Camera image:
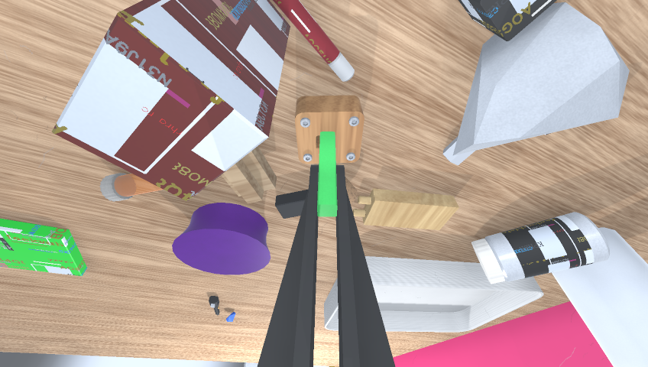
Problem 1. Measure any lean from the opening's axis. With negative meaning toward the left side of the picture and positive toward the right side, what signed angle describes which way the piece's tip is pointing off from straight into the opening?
+3°
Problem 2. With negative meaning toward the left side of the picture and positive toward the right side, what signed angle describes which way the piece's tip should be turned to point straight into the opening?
-3°
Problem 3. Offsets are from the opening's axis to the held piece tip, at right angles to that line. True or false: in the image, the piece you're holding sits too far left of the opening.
False
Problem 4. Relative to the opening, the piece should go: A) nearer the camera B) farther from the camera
B
